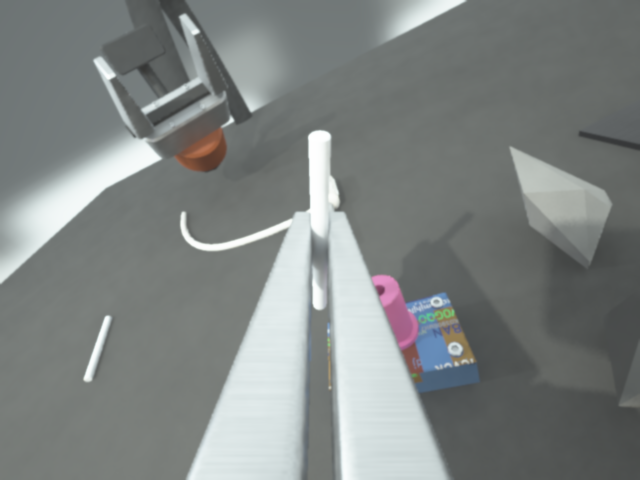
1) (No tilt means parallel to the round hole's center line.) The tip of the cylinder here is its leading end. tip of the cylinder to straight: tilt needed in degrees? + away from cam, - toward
-14°

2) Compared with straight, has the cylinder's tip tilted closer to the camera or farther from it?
Farther from the camera.

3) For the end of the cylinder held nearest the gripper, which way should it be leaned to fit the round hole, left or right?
left

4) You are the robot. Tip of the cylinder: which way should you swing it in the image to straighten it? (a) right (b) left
a

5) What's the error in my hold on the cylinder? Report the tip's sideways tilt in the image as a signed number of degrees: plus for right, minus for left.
-20°

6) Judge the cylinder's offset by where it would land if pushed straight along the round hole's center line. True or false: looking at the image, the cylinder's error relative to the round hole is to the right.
False

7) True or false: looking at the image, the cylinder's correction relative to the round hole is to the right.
True

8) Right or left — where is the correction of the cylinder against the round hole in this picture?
Right
